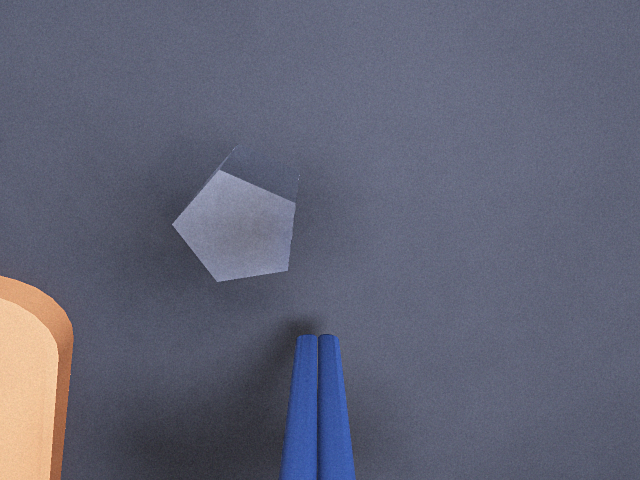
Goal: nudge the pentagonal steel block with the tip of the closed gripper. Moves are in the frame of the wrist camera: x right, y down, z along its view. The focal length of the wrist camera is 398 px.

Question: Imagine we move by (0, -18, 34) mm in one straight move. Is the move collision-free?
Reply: No.
